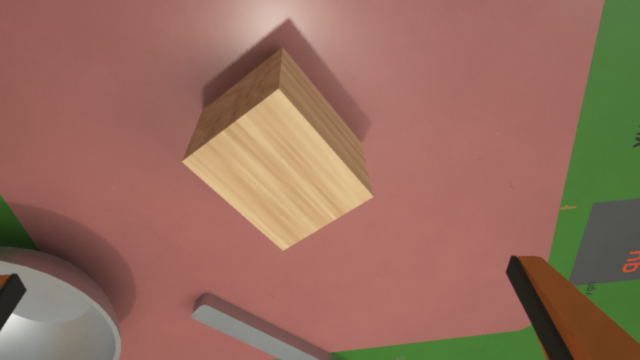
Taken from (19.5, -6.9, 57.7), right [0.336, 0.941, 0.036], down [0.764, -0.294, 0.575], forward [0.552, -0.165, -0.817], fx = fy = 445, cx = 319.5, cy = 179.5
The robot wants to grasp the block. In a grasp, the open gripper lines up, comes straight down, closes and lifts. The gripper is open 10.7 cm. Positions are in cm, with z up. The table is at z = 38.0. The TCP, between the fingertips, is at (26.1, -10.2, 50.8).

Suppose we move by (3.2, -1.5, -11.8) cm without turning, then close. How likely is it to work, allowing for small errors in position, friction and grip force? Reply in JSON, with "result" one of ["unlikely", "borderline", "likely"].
{"result": "likely"}

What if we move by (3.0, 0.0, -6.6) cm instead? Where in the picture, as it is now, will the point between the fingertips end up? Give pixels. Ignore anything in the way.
(310, 195)

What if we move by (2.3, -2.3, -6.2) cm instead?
(244, 203)

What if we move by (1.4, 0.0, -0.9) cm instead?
(292, 280)

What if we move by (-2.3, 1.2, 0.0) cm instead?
(278, 174)

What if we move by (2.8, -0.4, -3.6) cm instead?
(298, 249)

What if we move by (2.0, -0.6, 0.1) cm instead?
(278, 332)

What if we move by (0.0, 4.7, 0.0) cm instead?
(478, 212)

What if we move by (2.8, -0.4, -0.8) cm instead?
(296, 319)
